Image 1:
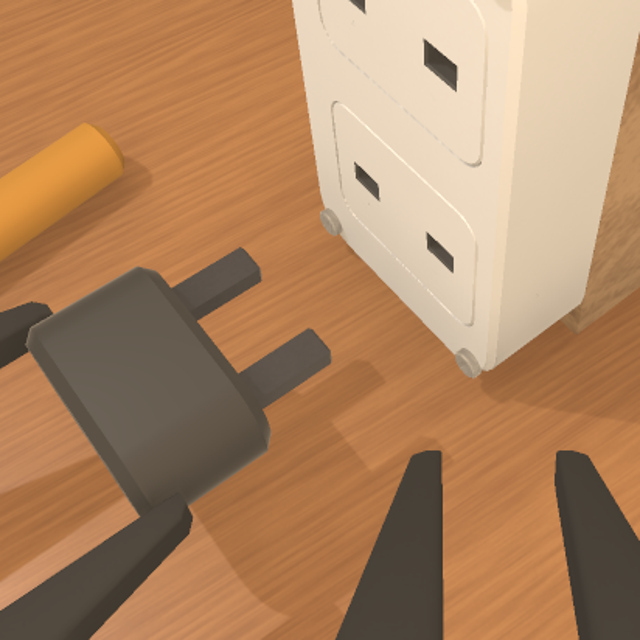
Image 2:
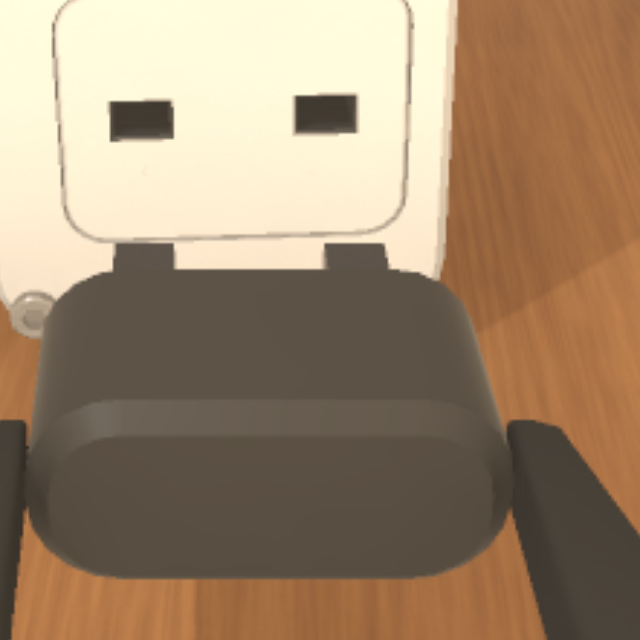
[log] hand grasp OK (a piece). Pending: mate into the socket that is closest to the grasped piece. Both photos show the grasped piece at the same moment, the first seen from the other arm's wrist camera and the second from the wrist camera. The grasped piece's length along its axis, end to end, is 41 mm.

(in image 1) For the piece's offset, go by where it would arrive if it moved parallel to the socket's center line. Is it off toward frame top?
No
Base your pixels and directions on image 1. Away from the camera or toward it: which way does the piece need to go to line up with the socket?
toward
